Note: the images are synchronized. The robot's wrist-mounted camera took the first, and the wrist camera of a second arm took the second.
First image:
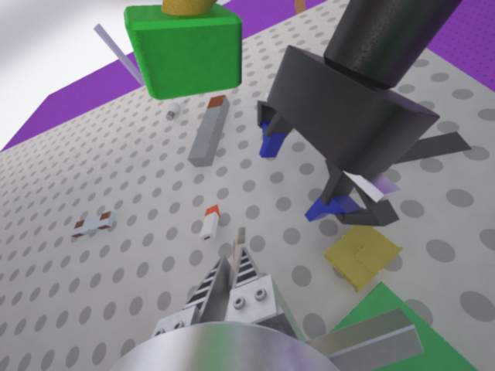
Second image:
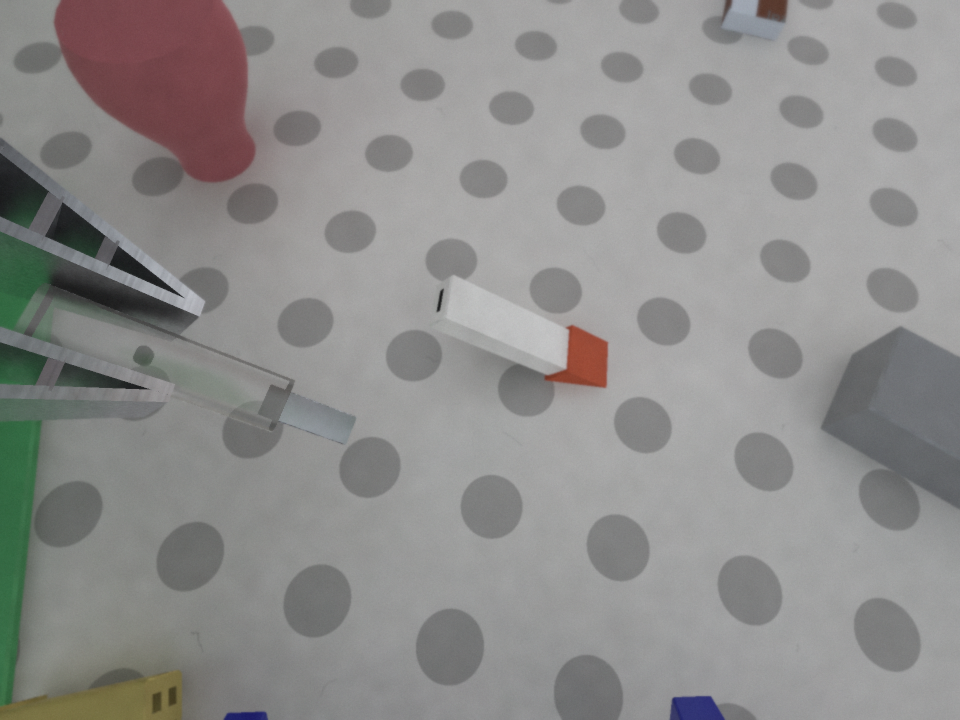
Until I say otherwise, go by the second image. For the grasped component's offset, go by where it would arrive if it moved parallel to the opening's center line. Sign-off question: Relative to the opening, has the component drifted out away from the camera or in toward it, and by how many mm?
In toward the camera, 18 mm
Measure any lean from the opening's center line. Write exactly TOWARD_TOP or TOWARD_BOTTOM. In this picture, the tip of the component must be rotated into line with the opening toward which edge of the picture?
TOWARD_TOP
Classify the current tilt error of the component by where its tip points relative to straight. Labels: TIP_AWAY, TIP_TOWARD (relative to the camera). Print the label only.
TIP_TOWARD
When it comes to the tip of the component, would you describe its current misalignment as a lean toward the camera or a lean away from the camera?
Toward
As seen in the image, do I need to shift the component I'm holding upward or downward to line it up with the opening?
upward
